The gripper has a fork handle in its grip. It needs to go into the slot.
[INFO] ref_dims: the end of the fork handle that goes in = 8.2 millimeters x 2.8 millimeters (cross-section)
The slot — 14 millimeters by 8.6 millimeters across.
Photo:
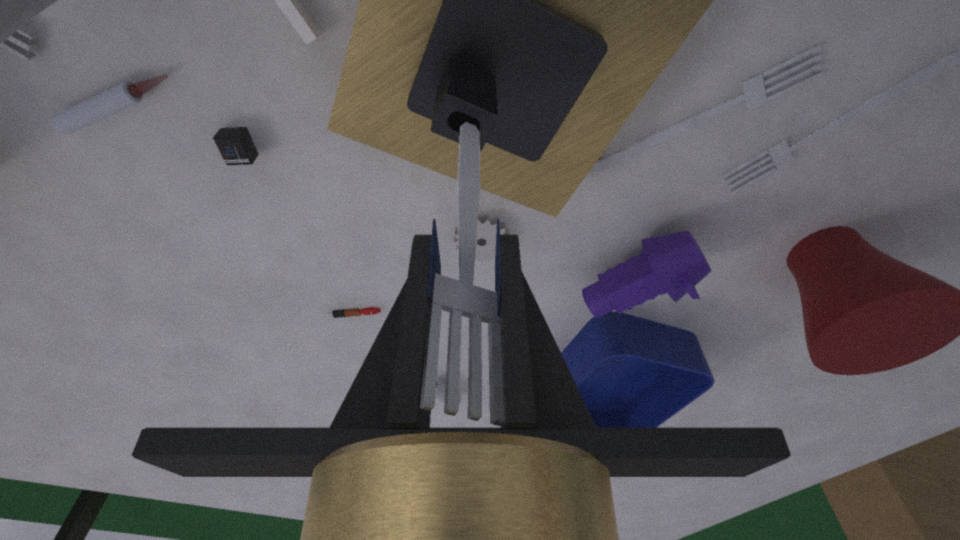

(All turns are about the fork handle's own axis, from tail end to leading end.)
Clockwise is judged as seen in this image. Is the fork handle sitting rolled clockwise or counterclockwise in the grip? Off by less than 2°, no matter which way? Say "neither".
Clockwise
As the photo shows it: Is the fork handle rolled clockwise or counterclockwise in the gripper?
Clockwise
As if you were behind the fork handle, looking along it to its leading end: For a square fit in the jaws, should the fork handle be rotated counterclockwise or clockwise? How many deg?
25° counterclockwise
